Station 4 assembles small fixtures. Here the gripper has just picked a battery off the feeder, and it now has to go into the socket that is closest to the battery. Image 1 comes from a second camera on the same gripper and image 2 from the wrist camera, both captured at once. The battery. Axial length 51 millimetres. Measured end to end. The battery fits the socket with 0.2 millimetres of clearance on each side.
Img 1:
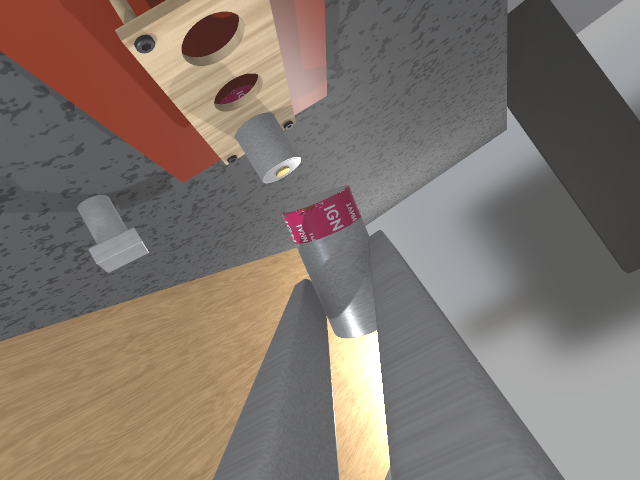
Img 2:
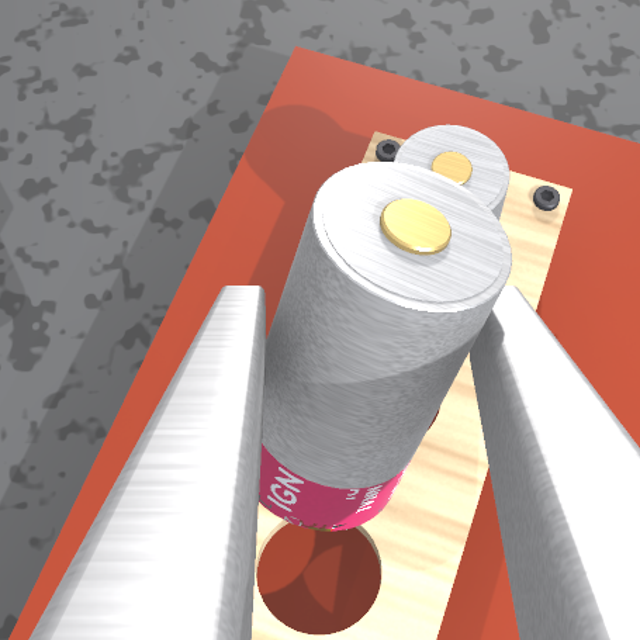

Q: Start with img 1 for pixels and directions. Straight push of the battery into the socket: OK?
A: Not yet. Tilt the battery's rear end 9.7° right and 17.7° closer to the camera, pivoting on its tip. Move the battery 2.4 mm farther from the camera. Then slide it straight in.
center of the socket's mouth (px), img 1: (214, 40)
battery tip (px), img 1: (315, 198)
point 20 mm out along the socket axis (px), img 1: (240, 82)
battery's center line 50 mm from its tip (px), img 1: (365, 319)
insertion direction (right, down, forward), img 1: [-0.53, -0.84, 0.10]
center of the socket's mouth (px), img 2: (318, 570)
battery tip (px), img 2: (315, 457)
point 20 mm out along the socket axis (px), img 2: (319, 542)
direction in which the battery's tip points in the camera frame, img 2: [-0.24, 0.68, 0.69]
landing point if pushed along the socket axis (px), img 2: (314, 580)
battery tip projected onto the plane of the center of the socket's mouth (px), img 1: (212, 36)
